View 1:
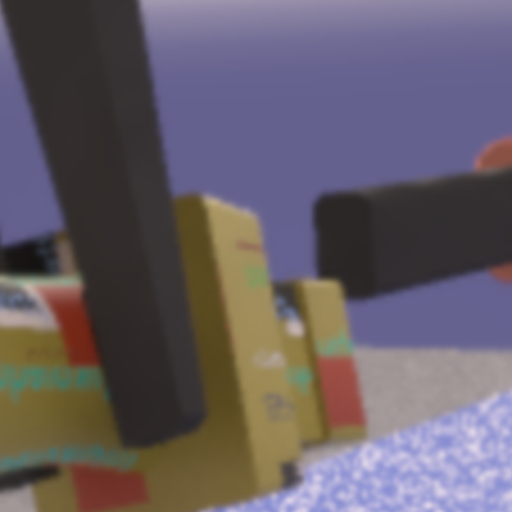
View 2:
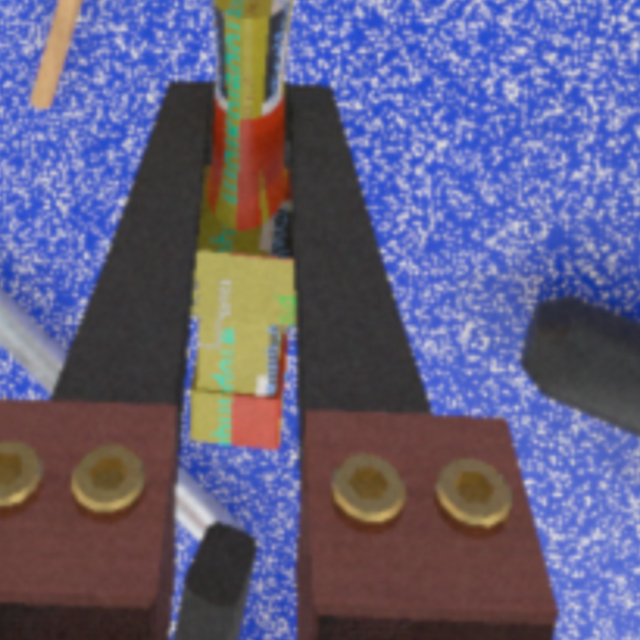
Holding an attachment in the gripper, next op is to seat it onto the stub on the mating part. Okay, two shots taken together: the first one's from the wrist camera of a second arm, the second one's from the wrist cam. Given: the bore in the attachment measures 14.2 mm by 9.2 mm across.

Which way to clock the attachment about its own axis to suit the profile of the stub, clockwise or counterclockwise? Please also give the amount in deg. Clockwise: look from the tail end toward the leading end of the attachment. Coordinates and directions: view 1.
12.8 degrees clockwise
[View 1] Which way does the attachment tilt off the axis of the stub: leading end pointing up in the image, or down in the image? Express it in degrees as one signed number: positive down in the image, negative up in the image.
7.6
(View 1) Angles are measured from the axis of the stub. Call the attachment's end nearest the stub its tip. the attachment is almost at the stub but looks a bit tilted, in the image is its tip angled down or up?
its tip is angled down.
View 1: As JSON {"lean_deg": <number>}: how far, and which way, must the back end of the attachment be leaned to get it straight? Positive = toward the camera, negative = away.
{"lean_deg": -7.3}
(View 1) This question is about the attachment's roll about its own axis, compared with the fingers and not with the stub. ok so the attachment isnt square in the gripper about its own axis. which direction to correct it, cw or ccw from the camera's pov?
ccw
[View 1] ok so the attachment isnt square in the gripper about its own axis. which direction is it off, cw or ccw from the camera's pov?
cw
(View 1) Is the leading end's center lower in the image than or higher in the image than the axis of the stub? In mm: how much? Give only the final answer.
13.5 mm lower
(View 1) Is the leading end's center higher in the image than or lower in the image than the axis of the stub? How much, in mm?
13.5 mm lower
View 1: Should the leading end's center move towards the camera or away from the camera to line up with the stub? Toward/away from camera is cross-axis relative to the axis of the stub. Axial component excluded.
Away
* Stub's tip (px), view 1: x=344, y=247
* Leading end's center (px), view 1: x=303, y=371
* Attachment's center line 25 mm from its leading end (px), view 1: x=200, y=371
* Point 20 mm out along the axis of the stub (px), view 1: x=258, y=264
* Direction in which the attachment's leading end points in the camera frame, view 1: [0.42, -0.08, 0.90]
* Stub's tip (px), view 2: x=221, y=562
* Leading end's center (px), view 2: x=241, y=395
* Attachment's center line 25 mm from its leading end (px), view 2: x=244, y=271
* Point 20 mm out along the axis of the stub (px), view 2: x=243, y=454
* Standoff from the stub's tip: 18.4 mm
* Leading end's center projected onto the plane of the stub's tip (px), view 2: x=222, y=489
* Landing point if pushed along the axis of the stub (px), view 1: x=379, y=349
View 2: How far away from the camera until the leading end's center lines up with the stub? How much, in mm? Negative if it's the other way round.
-13.4
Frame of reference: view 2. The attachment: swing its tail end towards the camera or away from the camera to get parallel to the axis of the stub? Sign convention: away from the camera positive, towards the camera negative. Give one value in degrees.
7.9
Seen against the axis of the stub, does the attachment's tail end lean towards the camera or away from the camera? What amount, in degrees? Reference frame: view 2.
7.9 degrees towards
